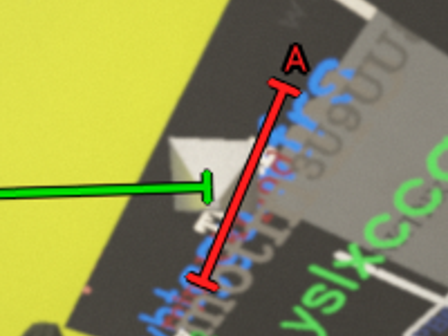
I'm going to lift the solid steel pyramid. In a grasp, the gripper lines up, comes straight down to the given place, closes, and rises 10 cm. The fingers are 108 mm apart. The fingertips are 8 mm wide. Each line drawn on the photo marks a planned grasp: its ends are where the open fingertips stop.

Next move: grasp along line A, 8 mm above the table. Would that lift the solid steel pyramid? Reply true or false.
false
